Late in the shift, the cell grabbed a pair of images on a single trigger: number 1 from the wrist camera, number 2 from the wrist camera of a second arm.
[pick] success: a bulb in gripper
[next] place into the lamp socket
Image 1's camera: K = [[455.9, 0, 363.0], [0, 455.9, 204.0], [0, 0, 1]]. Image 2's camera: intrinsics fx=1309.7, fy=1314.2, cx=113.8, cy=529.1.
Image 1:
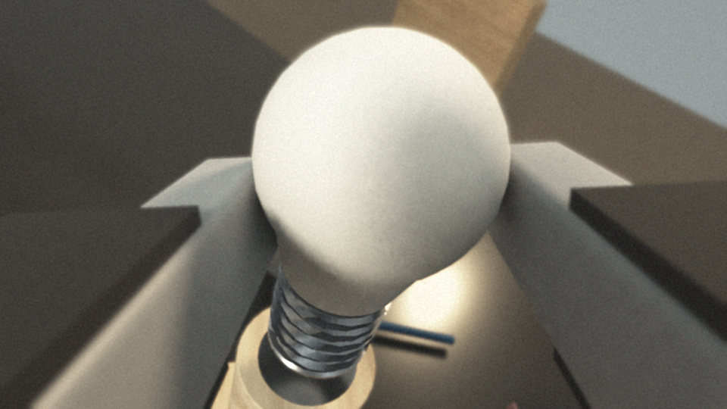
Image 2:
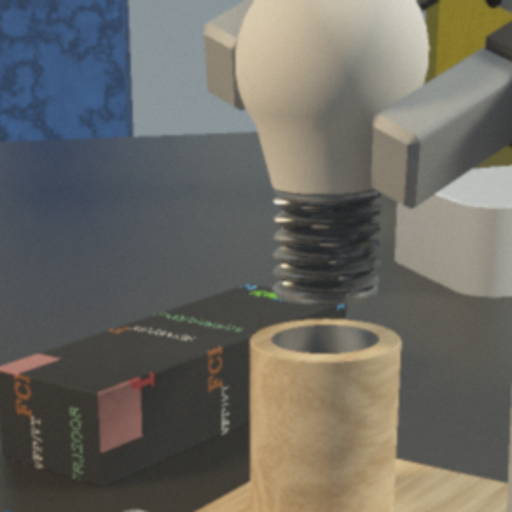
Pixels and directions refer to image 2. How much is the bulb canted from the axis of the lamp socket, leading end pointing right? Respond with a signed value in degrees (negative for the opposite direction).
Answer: 0
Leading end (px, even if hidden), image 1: (318, 332)
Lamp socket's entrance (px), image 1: (308, 356)
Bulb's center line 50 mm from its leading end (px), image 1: (373, 177)
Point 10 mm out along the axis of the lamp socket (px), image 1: (316, 335)
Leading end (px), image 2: (325, 293)
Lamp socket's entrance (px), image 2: (324, 338)
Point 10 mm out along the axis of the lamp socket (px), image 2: (325, 298)
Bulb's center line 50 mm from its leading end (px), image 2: (330, 76)
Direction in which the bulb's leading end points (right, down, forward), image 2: [0.04, 0.91, 0.41]
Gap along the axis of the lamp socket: 1.14 cm
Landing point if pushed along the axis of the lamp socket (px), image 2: (324, 338)
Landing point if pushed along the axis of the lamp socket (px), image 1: (309, 356)
